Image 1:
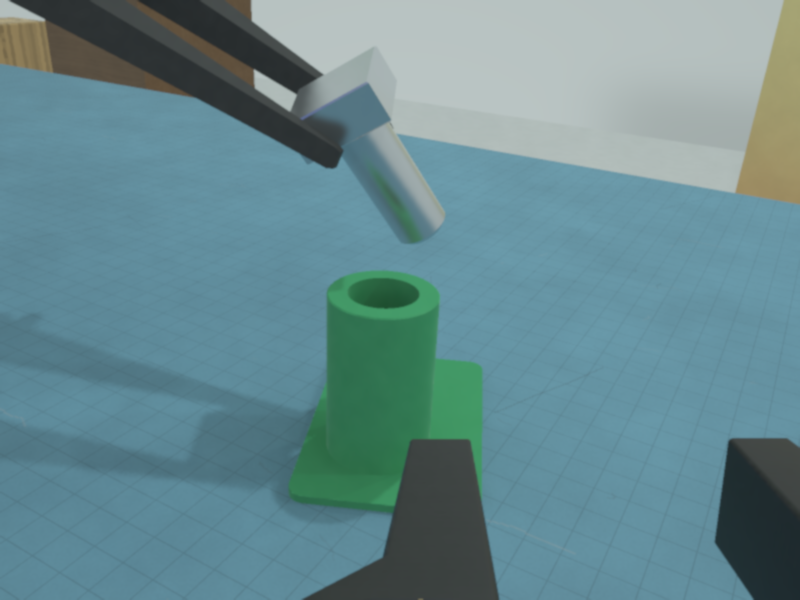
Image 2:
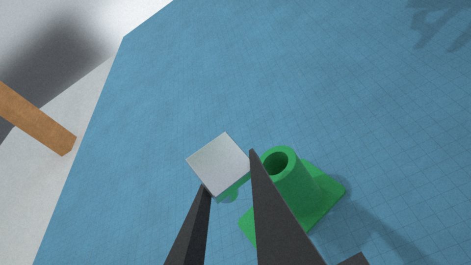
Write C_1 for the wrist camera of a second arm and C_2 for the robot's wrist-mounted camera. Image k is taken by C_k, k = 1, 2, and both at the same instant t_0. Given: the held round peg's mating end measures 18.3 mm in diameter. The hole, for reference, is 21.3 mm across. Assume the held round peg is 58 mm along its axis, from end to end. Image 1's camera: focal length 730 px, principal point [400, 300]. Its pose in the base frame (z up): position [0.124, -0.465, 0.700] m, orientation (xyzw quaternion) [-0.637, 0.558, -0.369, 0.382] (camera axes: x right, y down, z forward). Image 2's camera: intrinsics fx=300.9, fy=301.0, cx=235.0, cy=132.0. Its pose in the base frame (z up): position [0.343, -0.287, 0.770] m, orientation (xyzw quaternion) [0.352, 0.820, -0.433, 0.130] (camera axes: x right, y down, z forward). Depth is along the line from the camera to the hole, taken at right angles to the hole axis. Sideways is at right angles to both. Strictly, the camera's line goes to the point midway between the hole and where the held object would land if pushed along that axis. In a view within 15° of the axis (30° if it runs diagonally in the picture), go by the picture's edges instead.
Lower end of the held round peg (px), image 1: [424, 230]
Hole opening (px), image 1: [383, 292]
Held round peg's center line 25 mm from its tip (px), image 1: [386, 172]
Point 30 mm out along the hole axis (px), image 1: [387, 194]
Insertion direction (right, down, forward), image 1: [-0.04, 0.90, 0.43]
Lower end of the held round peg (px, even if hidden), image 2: [226, 191]
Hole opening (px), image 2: [275, 163]
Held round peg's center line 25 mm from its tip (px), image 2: [224, 181]
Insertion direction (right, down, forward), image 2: [0.52, 0.62, 0.59]
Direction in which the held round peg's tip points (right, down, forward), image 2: [0.03, 0.46, 0.89]
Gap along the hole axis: 5 mm
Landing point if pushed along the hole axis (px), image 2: [230, 195]
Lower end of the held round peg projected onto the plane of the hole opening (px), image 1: [423, 245]

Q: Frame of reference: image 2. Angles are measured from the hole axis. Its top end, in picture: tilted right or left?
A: right

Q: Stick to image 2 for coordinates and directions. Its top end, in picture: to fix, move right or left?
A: left

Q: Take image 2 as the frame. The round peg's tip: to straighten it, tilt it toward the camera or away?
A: Toward, by 32°.
